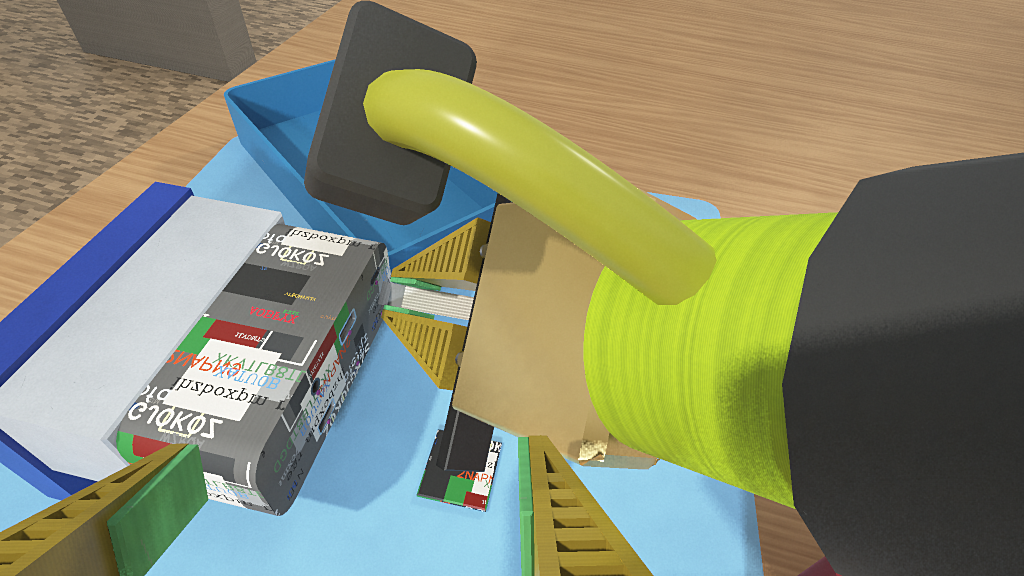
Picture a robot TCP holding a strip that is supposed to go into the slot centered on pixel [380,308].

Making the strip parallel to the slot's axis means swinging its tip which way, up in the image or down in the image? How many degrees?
Up, 1°
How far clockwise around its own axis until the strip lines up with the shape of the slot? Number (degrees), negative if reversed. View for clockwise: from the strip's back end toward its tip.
31
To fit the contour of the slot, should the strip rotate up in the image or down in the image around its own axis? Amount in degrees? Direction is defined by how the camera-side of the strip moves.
Up, 31°
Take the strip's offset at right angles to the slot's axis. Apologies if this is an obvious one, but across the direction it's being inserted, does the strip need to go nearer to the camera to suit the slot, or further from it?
further
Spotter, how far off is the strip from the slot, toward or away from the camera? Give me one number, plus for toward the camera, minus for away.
+13 mm
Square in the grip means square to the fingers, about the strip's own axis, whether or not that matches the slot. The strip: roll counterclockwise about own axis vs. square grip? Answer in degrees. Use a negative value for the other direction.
-7
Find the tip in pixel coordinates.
(380, 292)
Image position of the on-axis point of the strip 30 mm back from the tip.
(450, 305)
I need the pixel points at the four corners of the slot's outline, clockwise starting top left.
(385, 298), (385, 300), (376, 318), (376, 316)
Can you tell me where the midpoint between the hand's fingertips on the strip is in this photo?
(399, 296)
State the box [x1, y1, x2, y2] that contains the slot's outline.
[376, 298, 385, 318]
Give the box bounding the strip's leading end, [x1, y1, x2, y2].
[377, 281, 383, 304]
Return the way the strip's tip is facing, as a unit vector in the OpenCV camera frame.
[-0.98, -0.17, 0.05]
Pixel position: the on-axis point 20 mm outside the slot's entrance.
(424, 317)
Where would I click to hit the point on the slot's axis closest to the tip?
(386, 309)
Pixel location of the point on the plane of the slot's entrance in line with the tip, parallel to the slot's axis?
(374, 291)
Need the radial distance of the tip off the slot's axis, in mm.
14 mm
